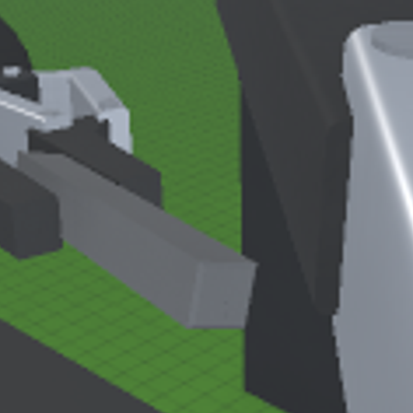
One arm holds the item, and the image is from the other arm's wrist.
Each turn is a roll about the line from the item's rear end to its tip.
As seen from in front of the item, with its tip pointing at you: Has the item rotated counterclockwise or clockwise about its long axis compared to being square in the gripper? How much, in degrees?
clockwise, 16.2°
